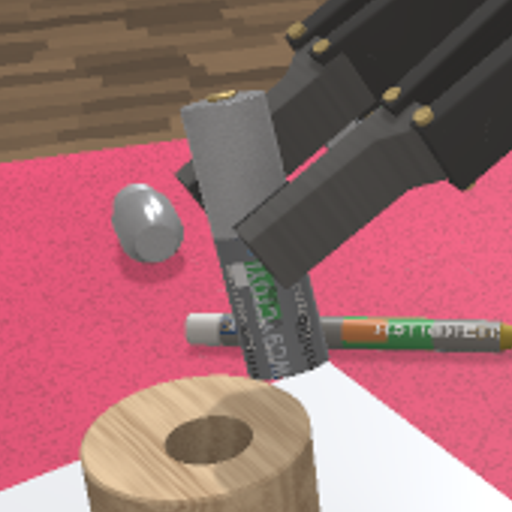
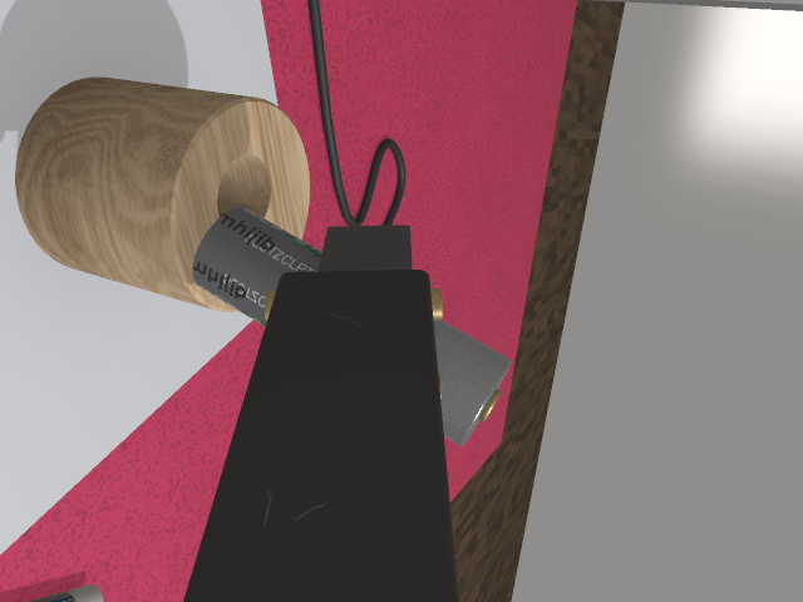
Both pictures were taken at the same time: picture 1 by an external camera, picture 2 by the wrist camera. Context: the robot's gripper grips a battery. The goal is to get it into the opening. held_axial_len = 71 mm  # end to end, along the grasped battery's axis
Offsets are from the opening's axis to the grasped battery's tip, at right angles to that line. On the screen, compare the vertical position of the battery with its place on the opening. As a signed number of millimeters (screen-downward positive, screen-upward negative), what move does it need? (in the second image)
-13.4 mm
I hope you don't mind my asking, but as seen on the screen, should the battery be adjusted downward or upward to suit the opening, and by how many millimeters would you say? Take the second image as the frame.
Upward, 13.4 mm
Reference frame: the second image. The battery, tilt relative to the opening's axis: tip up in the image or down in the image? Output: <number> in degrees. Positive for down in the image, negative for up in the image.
-16
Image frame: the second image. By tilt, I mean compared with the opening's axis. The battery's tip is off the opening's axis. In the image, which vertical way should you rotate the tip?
Down
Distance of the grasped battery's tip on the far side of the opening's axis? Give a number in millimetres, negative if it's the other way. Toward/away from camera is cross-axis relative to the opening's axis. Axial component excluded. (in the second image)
-20.2
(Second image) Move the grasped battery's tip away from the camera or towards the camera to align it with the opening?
Away
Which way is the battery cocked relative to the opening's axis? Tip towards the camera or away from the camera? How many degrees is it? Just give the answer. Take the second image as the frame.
10° towards
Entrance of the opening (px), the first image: (208, 439)
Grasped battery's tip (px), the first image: (289, 367)
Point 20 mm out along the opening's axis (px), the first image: (198, 372)
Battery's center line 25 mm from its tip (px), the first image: (265, 274)
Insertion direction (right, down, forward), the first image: [0.01, 0.86, 0.51]
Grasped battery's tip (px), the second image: (222, 247)
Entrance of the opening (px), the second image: (245, 196)
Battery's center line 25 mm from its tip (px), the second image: (311, 299)
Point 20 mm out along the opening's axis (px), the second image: (309, 209)
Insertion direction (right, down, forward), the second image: [-0.89, -0.22, 0.40]
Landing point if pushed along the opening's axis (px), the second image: (182, 237)
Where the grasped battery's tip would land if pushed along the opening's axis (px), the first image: (294, 407)
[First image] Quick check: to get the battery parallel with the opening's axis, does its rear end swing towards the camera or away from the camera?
Towards
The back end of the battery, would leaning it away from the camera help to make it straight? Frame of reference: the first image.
No
